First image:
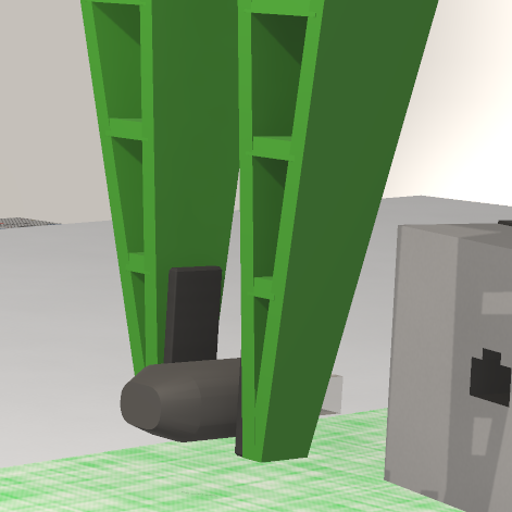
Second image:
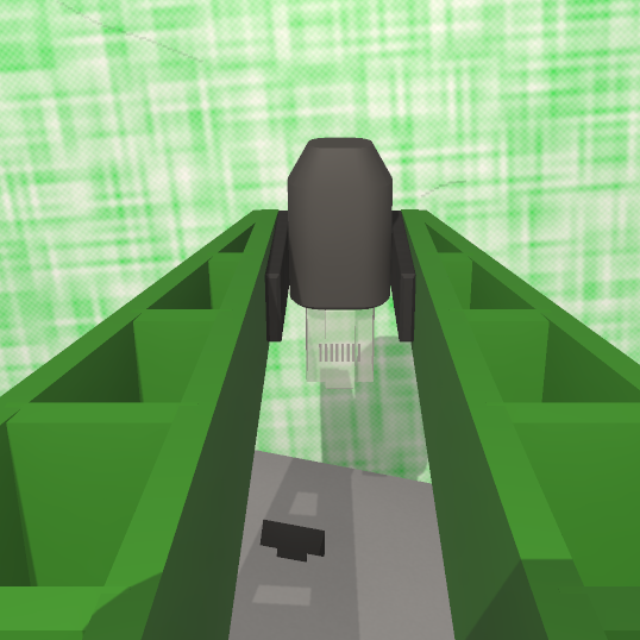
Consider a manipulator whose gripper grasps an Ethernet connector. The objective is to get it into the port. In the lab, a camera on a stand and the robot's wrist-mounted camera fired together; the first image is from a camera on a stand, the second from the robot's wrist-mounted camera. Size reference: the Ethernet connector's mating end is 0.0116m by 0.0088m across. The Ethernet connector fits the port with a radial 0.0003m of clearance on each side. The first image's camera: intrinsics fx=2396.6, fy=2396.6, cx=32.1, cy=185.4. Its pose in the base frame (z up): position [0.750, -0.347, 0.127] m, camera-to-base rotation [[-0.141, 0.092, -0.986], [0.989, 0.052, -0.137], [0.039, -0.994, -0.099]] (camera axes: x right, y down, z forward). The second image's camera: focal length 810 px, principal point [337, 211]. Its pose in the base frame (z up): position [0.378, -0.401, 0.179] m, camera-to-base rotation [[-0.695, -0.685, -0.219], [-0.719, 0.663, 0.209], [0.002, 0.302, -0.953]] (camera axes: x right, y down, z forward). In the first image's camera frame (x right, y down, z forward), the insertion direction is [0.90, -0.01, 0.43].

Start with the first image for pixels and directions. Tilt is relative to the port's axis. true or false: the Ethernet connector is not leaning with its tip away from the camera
false

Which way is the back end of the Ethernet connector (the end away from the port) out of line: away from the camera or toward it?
Toward it

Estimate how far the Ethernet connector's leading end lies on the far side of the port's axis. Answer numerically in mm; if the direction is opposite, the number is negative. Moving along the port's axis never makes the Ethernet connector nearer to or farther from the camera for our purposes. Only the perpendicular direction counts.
+1.0

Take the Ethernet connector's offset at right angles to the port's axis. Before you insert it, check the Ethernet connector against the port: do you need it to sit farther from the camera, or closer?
Closer

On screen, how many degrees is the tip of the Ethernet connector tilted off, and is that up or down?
2°, up

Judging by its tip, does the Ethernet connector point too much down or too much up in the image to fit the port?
up
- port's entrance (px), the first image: [490, 381]
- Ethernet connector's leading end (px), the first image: [319, 389]
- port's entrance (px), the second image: [293, 537]
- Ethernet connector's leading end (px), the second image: [339, 373]
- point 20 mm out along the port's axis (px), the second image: [315, 449]
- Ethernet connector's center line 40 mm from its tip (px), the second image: [340, 153]
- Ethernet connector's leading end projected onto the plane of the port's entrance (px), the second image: [298, 538]
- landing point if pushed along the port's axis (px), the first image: [486, 380]

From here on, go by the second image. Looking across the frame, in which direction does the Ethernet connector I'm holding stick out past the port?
To the right.

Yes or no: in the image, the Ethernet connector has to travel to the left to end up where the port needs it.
Yes
